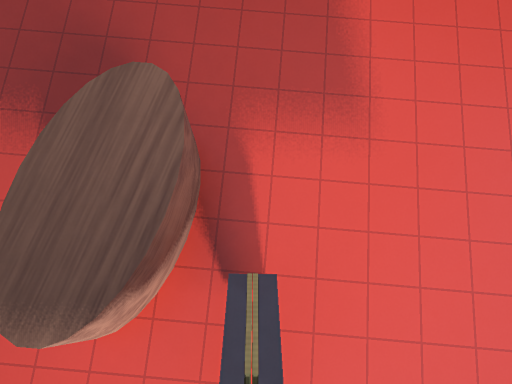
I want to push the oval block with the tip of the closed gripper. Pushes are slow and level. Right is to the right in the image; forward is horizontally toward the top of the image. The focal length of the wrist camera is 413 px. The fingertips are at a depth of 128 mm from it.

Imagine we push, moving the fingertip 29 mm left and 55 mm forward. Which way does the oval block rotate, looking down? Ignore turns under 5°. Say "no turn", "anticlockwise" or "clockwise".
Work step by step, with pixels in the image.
The push goes from (252, 299) to (169, 134).
In the image, it goes mostly up.
The center of mass is at (113, 207). Projected to the push's height, it's at (118, 211).
The push's line passes right of the center of mass.
Pushing up, right of the center of mass, turns it counterclockwise.
Answer: anticlockwise
